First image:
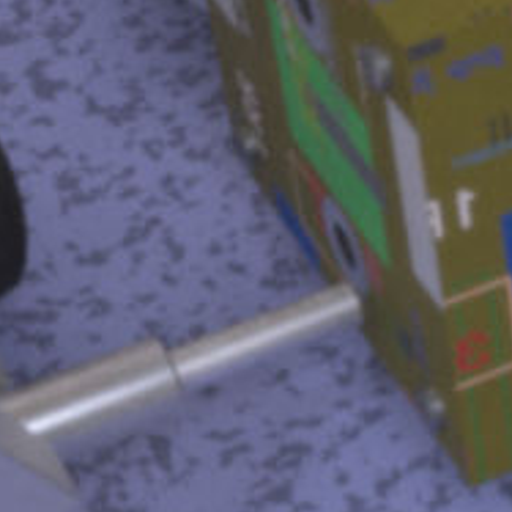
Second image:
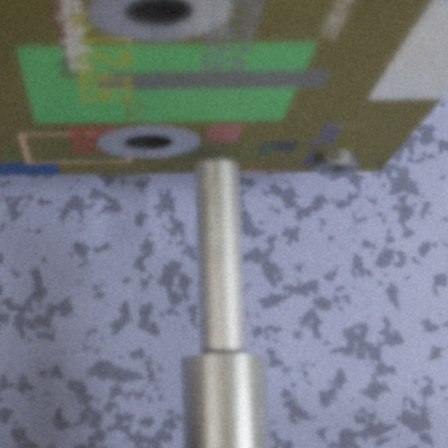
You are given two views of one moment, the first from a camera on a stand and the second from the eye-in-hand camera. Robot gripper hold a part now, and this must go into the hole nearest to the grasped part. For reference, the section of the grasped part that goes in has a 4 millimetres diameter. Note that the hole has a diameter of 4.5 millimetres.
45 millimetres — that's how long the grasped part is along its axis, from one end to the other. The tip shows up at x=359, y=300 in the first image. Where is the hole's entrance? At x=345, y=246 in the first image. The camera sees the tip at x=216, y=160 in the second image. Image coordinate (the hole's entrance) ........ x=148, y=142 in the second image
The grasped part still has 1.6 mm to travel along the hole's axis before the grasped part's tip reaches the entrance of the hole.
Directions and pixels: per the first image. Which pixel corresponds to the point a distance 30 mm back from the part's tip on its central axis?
x=33, y=428
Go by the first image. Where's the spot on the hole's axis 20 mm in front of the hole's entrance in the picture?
x=133, y=328
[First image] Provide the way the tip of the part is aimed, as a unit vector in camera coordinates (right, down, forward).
[0.84, -0.36, 0.40]
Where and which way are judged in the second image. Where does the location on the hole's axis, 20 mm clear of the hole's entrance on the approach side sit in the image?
x=152, y=362
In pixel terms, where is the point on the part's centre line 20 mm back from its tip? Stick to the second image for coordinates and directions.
x=224, y=381
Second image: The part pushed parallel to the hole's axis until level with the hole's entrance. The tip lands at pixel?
x=216, y=144
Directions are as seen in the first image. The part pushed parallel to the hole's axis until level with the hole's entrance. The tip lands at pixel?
x=375, y=293
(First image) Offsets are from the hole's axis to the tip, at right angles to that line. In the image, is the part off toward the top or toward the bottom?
Bottom
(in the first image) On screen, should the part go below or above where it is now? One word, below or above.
above
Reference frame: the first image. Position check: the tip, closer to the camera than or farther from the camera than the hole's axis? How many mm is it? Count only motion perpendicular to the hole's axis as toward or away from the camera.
Closer, 4.0 mm
